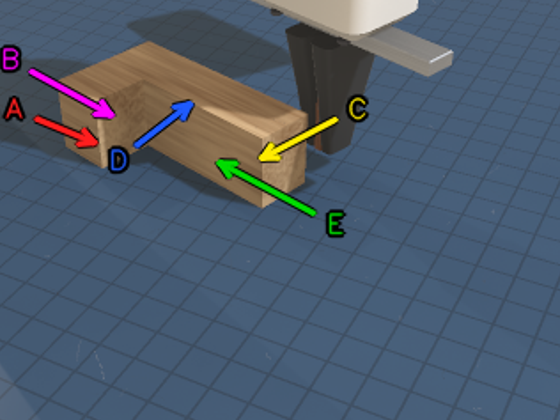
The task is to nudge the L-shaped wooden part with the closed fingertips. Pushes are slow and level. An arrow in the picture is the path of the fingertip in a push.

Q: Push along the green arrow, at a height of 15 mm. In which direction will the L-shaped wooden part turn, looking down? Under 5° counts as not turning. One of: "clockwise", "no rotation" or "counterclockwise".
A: no rotation
